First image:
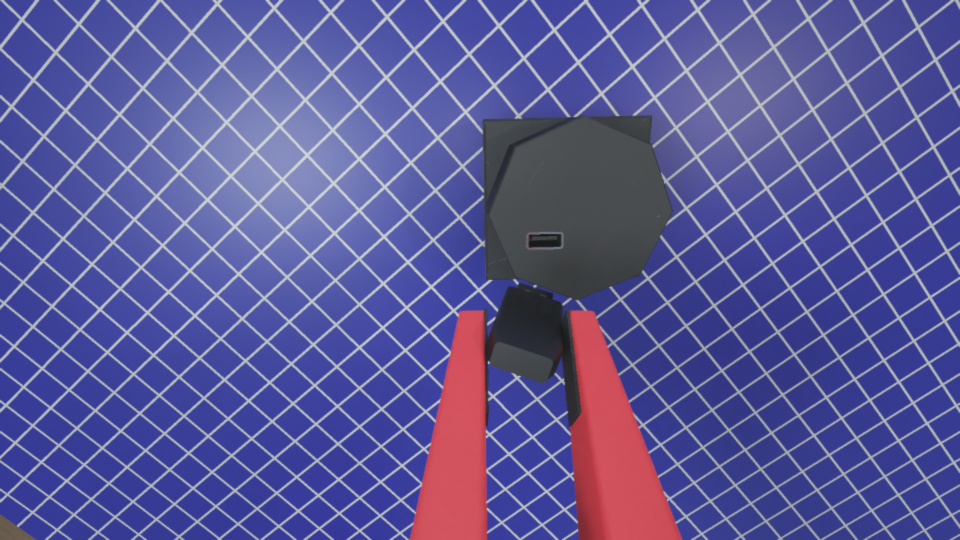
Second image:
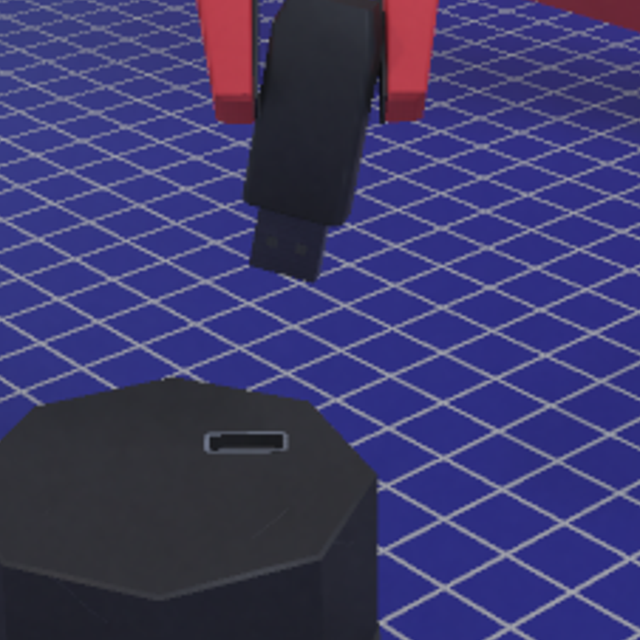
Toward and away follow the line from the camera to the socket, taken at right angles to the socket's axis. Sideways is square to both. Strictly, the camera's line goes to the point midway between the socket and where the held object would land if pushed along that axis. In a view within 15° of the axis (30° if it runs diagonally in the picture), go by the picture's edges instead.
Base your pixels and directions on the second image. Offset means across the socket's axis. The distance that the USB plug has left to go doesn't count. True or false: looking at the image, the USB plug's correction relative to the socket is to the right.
False

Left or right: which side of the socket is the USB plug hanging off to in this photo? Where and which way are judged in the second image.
right

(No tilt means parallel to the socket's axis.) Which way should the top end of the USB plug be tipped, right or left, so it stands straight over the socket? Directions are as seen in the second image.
It should be tipped left.

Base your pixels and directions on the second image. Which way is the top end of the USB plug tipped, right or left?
It's tipped right.

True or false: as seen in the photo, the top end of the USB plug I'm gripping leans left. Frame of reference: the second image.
False

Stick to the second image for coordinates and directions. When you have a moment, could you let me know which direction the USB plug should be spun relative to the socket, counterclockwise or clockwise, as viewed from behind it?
Counterclockwise

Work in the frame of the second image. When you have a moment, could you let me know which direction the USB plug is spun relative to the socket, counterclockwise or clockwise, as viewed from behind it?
Clockwise

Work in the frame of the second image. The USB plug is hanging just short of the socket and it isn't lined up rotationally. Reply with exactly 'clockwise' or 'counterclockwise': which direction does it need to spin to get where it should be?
counterclockwise

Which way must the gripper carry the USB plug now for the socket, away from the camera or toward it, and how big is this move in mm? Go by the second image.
Toward the camera, 12.2 mm.

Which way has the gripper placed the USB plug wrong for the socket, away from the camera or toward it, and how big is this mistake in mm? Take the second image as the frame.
Away from the camera, 12.2 mm.

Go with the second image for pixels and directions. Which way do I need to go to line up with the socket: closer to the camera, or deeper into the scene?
Closer to the camera.

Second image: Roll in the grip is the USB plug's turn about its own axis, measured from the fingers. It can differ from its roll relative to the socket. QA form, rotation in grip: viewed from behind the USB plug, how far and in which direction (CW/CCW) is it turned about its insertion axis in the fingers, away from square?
15° CW

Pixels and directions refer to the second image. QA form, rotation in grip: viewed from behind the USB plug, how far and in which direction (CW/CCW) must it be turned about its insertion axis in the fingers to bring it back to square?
15° CCW

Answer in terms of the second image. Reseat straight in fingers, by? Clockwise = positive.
-15°
